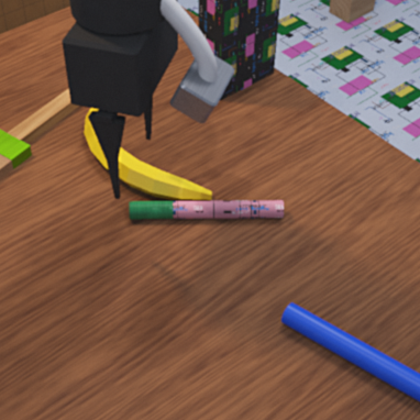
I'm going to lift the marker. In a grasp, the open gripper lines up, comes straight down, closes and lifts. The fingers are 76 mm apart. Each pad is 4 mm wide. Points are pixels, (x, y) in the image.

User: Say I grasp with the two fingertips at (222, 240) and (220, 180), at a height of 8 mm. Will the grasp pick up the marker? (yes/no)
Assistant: yes
